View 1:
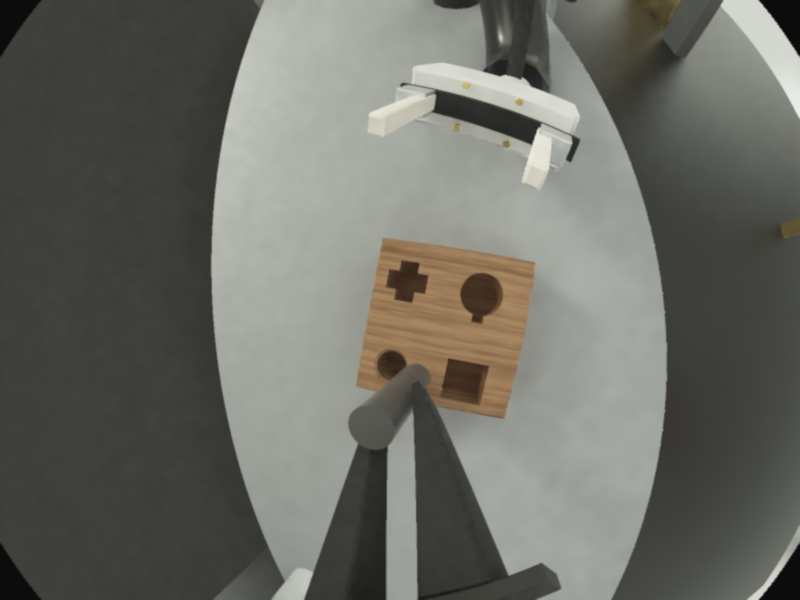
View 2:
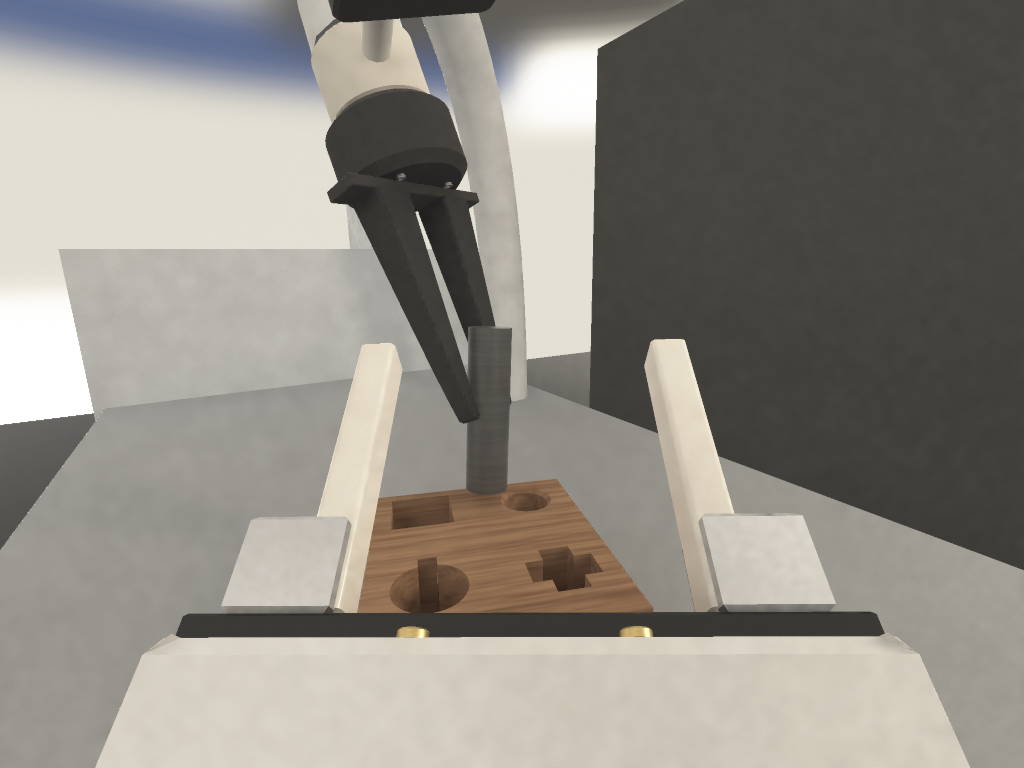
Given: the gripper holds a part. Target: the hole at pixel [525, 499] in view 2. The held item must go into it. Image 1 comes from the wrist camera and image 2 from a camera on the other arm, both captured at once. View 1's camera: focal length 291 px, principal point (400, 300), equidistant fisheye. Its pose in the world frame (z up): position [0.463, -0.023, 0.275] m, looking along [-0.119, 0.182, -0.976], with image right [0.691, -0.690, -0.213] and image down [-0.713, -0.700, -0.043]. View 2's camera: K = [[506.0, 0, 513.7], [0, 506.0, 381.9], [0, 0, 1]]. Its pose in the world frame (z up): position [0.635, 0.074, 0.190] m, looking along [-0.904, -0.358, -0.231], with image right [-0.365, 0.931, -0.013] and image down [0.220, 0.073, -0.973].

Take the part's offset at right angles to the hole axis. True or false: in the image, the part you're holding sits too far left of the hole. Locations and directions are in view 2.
True

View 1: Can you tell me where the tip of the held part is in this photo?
(415, 378)

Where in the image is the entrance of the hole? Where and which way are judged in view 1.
(391, 366)

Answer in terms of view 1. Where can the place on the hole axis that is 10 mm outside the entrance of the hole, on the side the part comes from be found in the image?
(387, 368)

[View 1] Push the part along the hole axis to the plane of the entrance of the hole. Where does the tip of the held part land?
(417, 376)

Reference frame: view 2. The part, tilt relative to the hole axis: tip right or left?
Left

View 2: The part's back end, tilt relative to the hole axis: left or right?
Right

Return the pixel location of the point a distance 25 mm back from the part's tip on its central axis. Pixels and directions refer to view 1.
(406, 389)

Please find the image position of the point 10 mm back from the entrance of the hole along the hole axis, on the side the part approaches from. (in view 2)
(525, 482)

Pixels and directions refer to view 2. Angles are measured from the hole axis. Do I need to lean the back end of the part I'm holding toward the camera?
Yes.

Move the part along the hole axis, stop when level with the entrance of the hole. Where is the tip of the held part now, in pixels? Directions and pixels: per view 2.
(487, 501)

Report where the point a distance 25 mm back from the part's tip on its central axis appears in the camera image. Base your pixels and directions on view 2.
(487, 442)

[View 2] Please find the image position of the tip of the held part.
(486, 487)
